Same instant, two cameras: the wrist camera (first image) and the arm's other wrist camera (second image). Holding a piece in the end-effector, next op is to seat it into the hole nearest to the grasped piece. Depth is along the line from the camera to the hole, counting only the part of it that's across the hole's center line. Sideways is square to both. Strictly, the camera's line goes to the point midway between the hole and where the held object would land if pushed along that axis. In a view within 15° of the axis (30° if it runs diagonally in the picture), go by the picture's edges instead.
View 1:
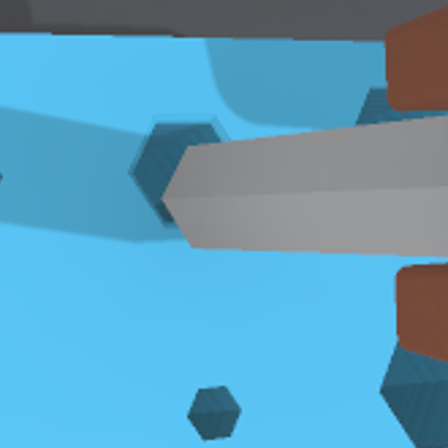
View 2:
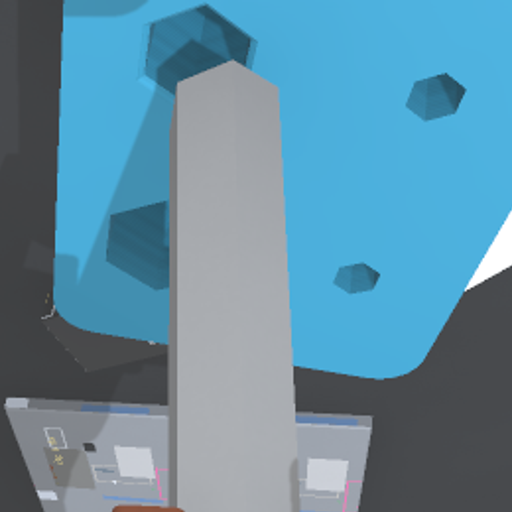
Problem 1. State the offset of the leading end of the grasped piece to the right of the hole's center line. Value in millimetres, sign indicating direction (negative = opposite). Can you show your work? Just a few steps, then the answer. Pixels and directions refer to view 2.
Tip at [222, 106], hole at [195, 62]
Gap along the axis ≈ 6.8 mm
Pushed straight in, it lands at [229, 67]
Its miss has a component of 34.4 px to the right
Scale that way ≈ 7.87 px/mm
Offset = 34.4 / 7.87 = 4.4 mm
Answer: 4.4
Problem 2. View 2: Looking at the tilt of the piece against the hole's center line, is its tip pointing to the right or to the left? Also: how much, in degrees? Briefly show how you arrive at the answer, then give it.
Tip at [222, 106]
50 mm back along its center line: [230, 452]
If it were straight, that would be at [163, 444]
The difference has a component of 67.0 px to the right
At about 9.51 px/mm, that's 67.0 / 9.51 = 7.0 mm
Its tail end leans asin(7.0 / 50) = 8° that way, so its tip points to the left
Answer: 8° left
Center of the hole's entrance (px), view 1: [190, 170]
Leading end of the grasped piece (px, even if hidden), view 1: [215, 196]
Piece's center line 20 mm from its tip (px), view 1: [290, 193]
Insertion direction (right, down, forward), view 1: [-0.52, 0.16, 0.84]
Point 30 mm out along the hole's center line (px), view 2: [160, 242]
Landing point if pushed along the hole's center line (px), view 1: [193, 204]
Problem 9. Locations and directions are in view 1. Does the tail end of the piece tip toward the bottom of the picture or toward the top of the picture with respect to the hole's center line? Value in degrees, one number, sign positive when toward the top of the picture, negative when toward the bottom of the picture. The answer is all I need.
-8
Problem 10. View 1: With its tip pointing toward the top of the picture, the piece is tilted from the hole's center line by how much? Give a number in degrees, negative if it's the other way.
8
